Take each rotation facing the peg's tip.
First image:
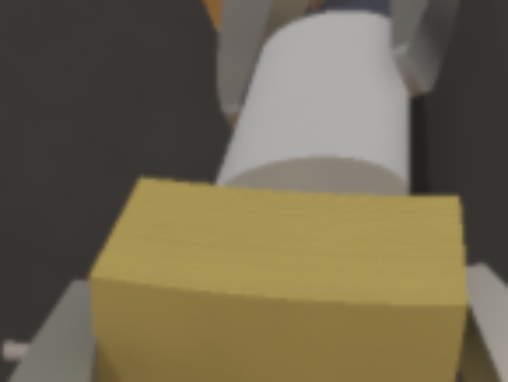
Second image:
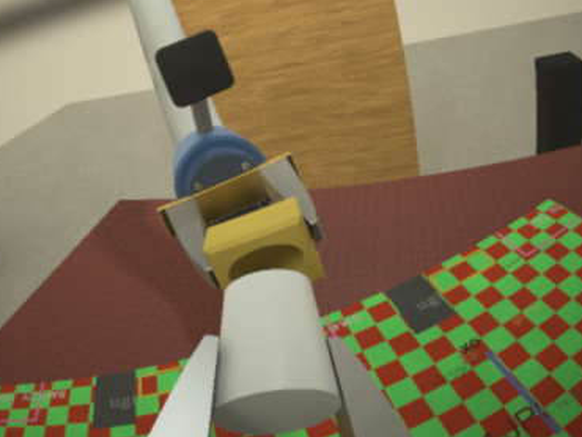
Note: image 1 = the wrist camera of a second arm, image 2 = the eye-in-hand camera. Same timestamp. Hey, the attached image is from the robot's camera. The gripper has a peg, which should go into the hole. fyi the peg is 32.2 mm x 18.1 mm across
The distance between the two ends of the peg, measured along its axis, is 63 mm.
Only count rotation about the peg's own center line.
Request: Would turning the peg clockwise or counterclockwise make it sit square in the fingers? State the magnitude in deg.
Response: Counterclockwise, 13°
